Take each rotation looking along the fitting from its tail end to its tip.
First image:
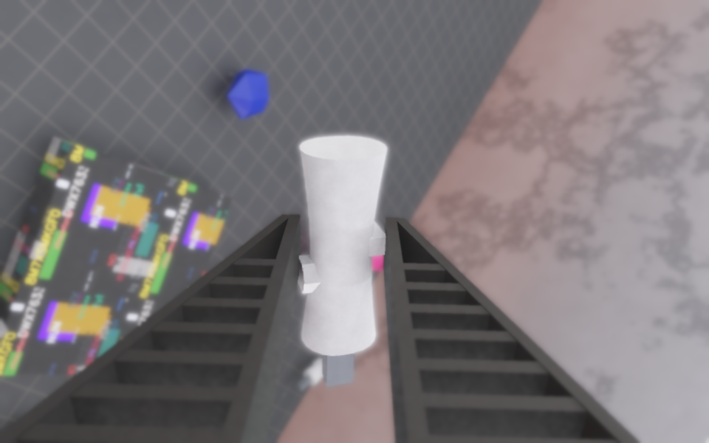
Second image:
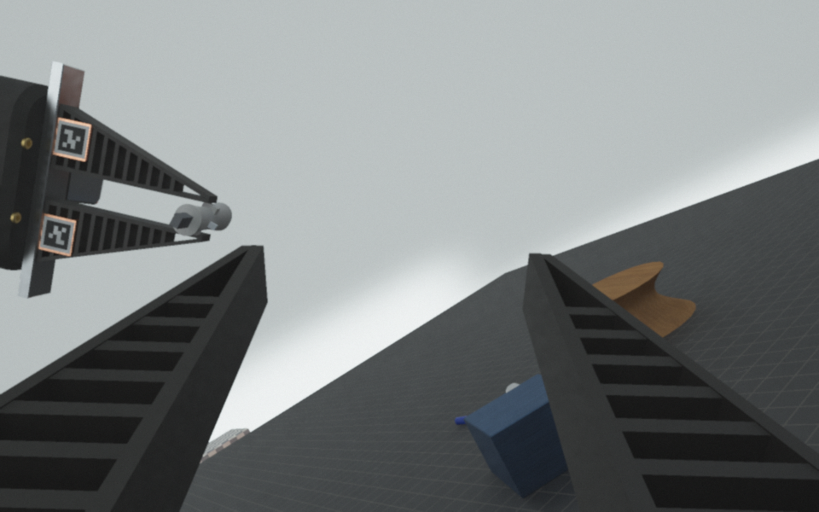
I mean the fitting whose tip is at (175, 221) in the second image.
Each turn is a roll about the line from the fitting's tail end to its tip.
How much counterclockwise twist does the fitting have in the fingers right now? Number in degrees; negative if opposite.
18.6
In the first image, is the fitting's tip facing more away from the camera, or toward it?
Away
